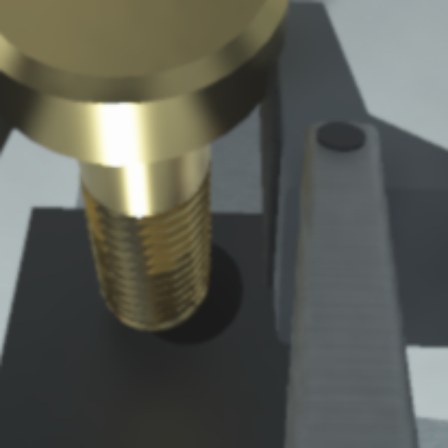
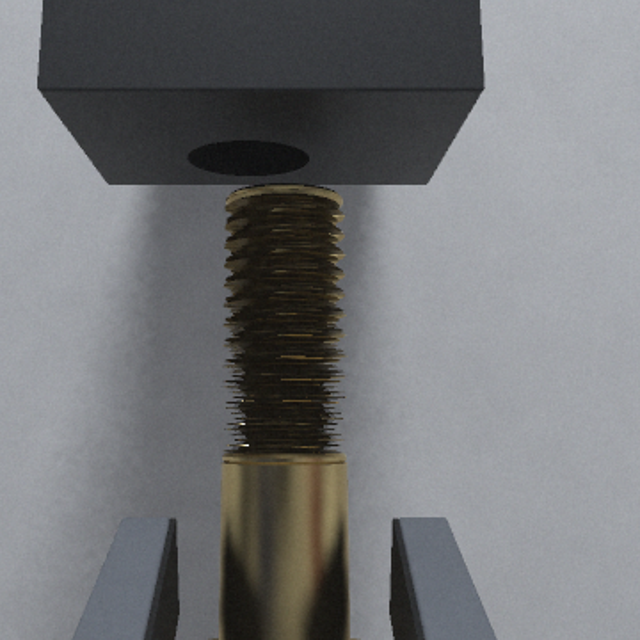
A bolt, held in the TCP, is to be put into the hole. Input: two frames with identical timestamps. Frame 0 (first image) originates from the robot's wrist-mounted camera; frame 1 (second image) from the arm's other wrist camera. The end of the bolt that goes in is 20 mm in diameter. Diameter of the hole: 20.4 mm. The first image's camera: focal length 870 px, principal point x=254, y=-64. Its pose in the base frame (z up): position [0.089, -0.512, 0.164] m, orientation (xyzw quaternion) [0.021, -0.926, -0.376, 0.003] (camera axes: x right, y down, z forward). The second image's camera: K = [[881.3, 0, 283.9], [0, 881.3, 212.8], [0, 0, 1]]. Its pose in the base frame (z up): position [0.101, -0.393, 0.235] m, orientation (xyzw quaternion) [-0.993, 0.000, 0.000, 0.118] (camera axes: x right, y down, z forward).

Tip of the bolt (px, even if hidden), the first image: x=155, y=277
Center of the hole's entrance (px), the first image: x=189, y=289
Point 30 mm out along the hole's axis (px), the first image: x=187, y=210
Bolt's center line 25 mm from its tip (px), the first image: x=149, y=209
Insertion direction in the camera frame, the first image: [-0.04, 0.72, 0.70]
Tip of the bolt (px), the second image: x=284, y=197
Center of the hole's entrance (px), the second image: x=248, y=159
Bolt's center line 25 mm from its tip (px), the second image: x=284, y=351
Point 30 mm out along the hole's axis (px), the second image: x=246, y=339
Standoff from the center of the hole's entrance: 6.9 mm
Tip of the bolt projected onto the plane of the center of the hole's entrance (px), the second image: x=284, y=157
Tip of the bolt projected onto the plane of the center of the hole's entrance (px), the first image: x=156, y=294
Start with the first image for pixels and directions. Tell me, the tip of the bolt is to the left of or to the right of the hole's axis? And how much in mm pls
6.1 mm left
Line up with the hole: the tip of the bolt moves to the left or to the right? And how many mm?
6.1 mm right
